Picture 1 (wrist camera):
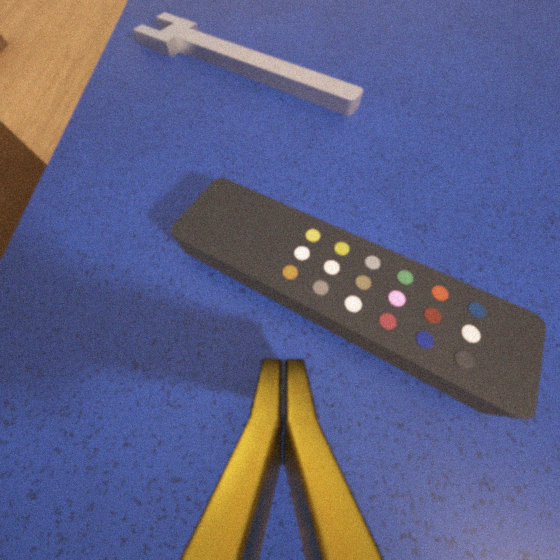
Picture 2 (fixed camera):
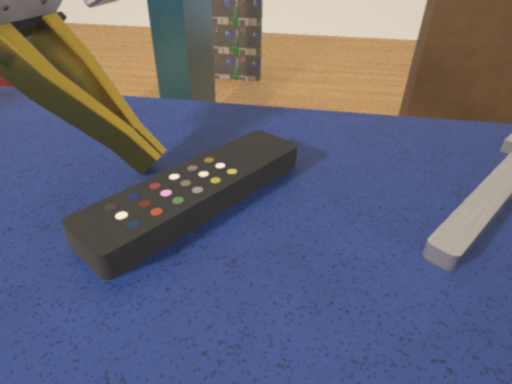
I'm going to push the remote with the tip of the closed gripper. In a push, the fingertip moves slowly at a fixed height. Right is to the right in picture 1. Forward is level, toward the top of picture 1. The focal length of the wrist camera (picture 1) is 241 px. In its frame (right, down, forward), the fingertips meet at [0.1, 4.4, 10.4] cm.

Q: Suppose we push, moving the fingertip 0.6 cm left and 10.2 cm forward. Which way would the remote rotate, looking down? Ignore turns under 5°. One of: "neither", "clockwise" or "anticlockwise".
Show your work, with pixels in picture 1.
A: The push goes from [283, 380] to [272, 199].
In picture 1, it goes mostly up.
The center of mass is at [335, 279].
The push's line passes left of the center of mass.
Pushing up, left of the center of mass, turns it clockwise.
Answer: clockwise

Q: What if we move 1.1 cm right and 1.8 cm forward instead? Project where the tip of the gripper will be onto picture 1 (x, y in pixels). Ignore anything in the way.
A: [307, 338]

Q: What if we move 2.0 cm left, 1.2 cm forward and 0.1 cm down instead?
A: [240, 352]

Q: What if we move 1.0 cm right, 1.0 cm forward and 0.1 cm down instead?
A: [306, 356]
